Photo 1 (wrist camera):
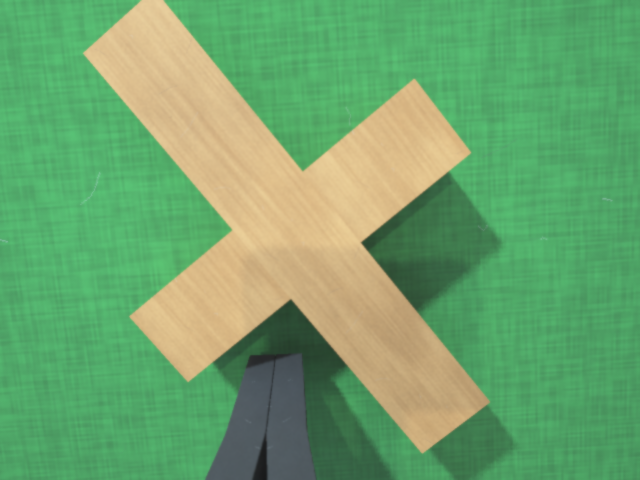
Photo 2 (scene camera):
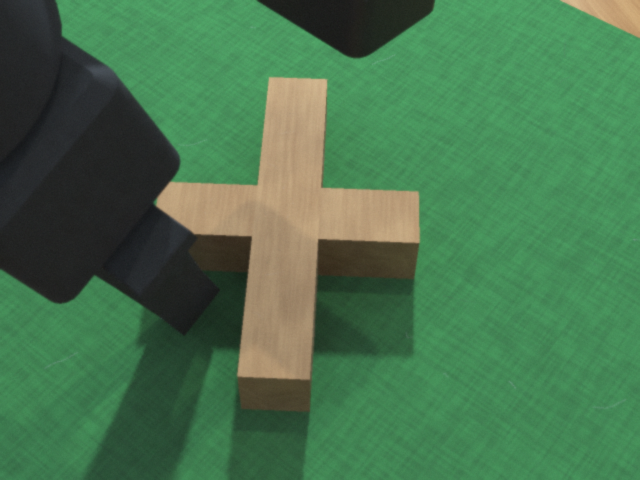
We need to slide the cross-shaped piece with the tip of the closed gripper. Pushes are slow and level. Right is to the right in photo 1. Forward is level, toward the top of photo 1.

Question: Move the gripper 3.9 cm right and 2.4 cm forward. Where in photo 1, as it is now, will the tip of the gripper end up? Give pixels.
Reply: [394, 310]

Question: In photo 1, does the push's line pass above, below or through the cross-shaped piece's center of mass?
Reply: Below it

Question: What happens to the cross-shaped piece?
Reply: It slides, and turns counterclockwise by about 25° (seen from above).

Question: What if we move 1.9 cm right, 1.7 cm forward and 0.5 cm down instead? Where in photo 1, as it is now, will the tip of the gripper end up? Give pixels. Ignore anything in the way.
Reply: [334, 327]
